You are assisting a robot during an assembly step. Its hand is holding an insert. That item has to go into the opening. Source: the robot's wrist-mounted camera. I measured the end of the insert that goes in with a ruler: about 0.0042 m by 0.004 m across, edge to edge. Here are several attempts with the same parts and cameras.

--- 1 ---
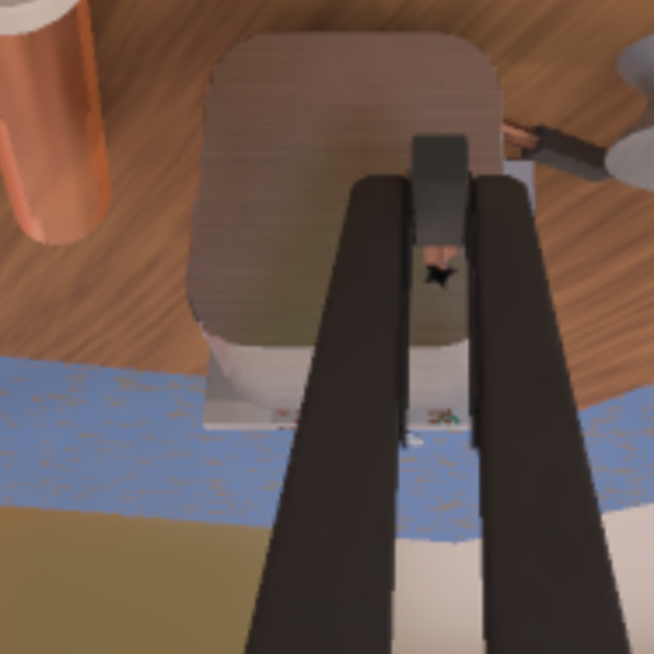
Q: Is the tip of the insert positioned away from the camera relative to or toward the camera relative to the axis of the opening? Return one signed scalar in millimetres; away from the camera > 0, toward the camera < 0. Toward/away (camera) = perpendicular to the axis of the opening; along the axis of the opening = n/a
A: -5.2

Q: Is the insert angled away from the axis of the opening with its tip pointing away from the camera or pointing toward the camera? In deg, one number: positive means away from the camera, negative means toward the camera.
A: 0
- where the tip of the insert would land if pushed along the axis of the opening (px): (439, 309)

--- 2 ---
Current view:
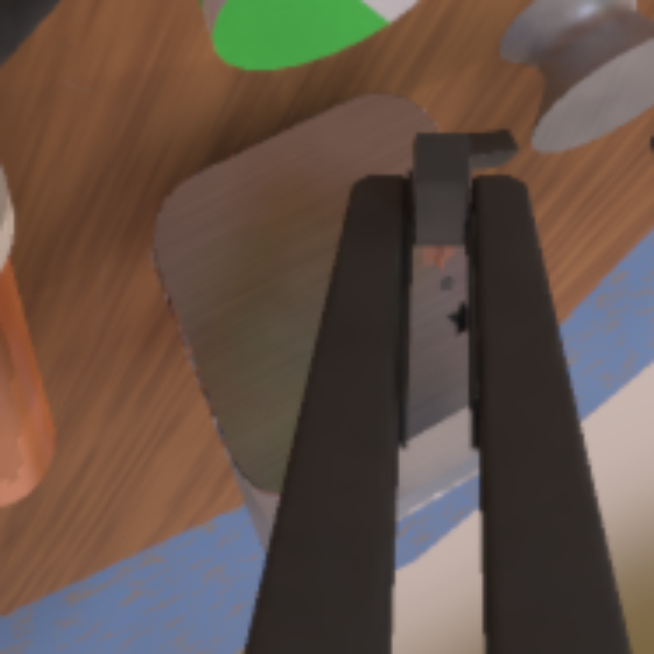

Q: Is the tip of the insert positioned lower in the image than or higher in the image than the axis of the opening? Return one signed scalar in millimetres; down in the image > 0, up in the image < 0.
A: -0.6

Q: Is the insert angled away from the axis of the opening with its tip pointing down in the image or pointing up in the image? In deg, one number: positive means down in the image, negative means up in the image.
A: 0
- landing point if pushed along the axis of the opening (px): (435, 314)

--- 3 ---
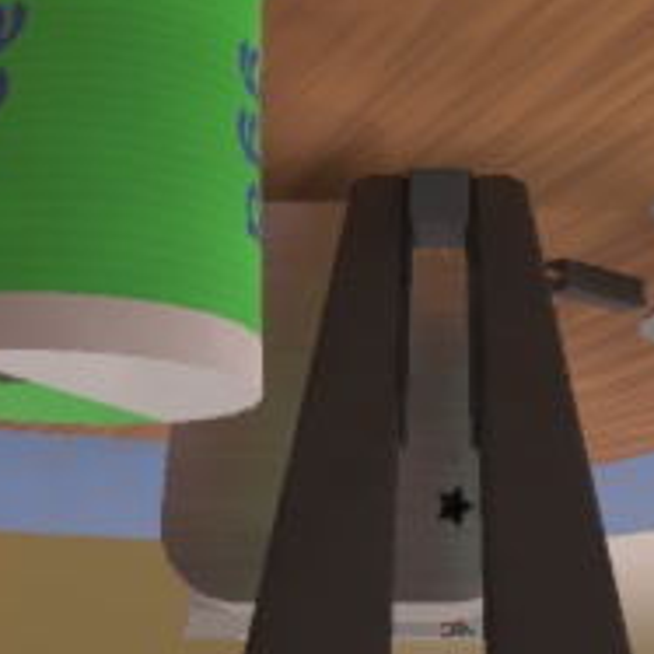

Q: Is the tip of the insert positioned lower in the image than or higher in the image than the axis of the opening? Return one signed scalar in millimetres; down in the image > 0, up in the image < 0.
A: -28.7

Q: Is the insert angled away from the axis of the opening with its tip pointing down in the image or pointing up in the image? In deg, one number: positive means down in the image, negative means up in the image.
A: -7
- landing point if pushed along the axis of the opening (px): (439, 267)

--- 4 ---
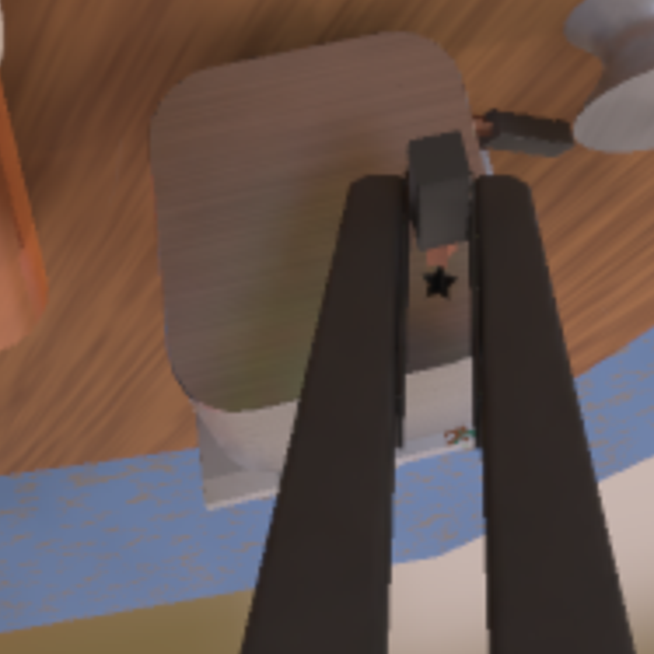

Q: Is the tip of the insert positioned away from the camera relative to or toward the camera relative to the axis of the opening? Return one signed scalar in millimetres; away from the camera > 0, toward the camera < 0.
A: 0.0

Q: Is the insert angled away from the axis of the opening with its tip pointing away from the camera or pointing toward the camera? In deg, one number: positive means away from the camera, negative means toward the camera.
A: 0
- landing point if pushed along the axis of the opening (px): (439, 282)

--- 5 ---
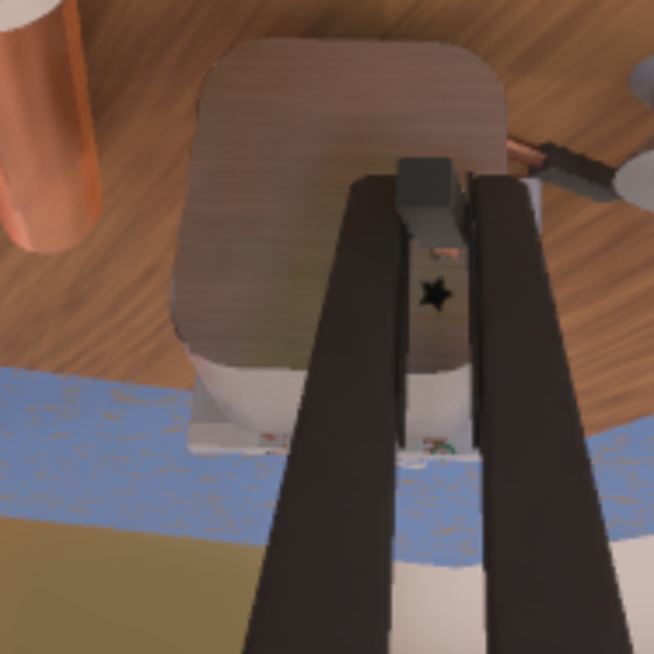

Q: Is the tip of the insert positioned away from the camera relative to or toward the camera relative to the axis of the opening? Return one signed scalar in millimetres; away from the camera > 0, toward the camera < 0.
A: +1.4

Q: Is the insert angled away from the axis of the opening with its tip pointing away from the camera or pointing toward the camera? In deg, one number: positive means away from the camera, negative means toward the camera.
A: +7
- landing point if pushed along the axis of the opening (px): (450, 283)

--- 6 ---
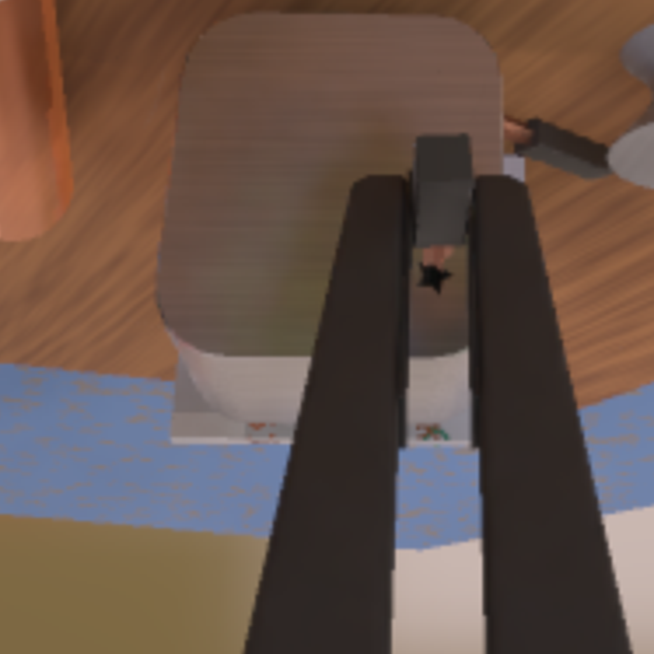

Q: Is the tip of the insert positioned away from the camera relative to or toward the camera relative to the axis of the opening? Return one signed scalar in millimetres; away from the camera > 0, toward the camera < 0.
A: 0.0

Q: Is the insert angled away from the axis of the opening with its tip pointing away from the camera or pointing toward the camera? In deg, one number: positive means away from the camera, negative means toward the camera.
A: 0
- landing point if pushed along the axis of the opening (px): (433, 274)

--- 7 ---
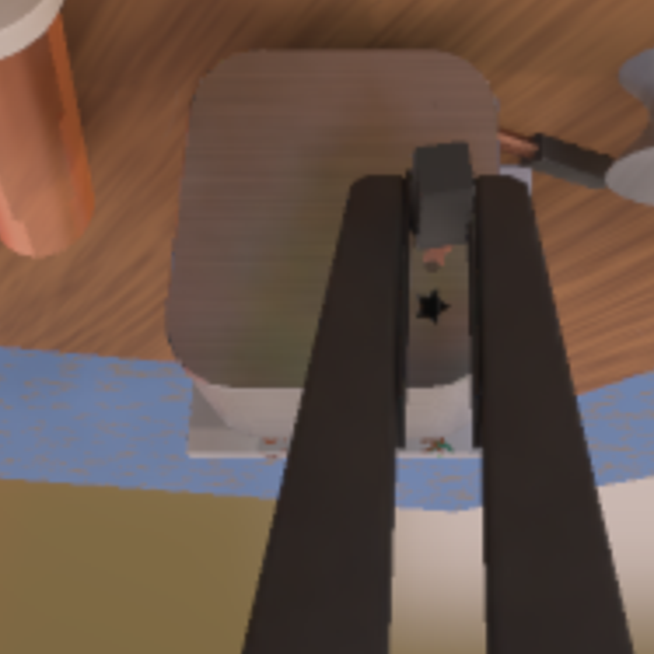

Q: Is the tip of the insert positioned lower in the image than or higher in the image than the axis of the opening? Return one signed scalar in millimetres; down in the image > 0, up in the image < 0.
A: -2.5

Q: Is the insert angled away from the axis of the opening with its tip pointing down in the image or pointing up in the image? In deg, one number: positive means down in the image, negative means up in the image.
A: -1
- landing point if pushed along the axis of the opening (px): (435, 287)
